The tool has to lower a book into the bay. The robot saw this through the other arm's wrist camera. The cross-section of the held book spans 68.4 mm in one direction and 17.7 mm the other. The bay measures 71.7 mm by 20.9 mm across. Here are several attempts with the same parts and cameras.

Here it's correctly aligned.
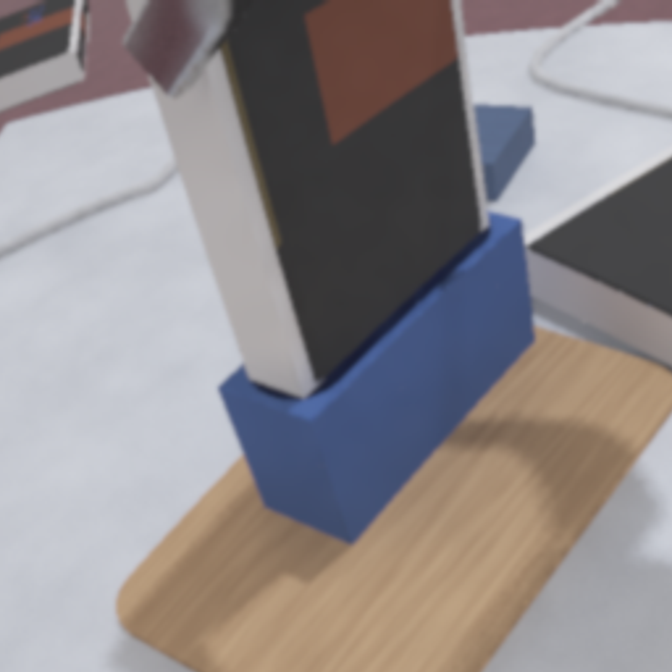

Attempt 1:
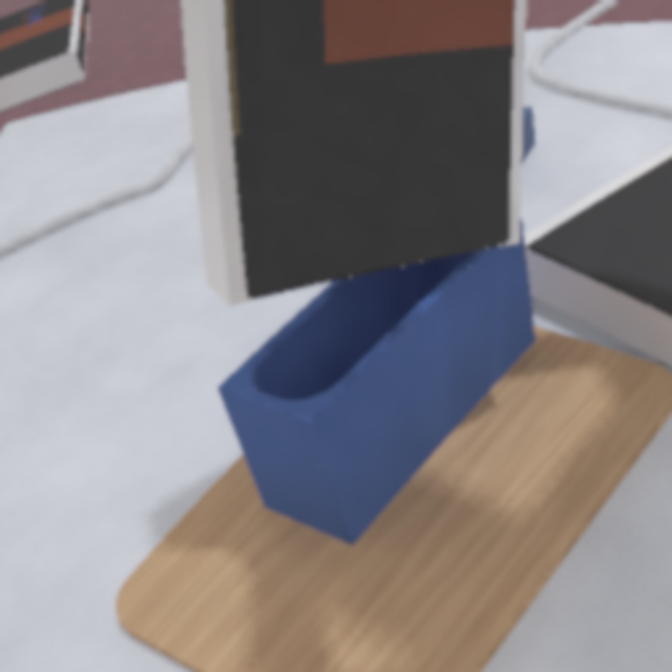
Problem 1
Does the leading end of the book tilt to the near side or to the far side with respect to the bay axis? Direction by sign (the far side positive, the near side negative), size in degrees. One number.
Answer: -13.5

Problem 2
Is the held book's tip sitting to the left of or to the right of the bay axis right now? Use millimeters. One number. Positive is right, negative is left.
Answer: 0.1

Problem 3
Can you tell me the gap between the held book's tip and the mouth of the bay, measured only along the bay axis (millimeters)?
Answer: 9.1

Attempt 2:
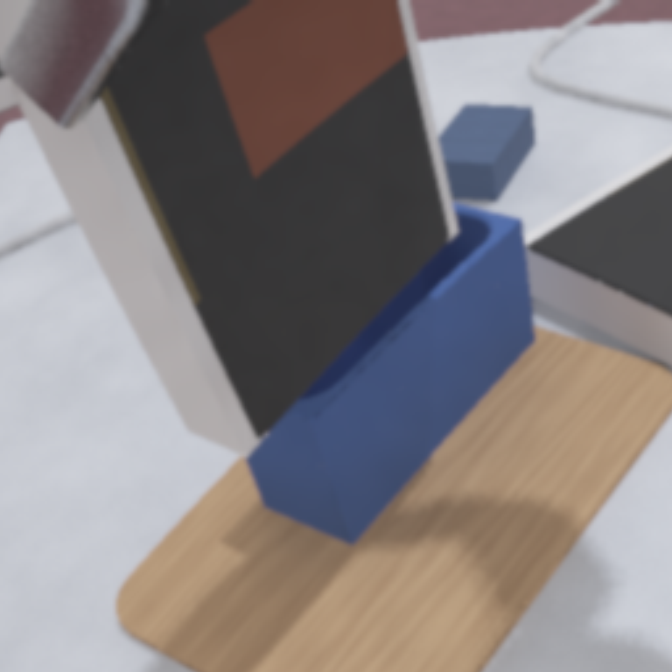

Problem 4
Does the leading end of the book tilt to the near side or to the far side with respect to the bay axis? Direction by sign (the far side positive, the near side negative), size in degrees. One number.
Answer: 4.3

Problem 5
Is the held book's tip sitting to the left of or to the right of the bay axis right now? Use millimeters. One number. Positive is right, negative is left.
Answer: -10.8

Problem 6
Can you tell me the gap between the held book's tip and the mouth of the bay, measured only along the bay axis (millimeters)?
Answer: 13.1

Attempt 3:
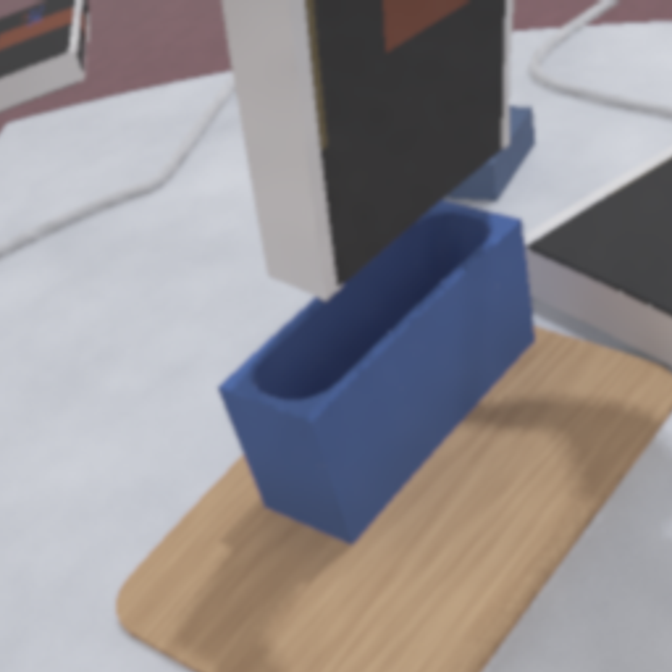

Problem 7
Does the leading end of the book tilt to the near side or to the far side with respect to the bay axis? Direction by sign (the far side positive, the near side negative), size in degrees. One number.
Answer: 5.6

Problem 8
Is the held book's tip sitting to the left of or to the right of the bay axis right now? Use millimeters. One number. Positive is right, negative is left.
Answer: 8.4

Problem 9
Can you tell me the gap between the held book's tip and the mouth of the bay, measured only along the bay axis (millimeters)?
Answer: 15.0
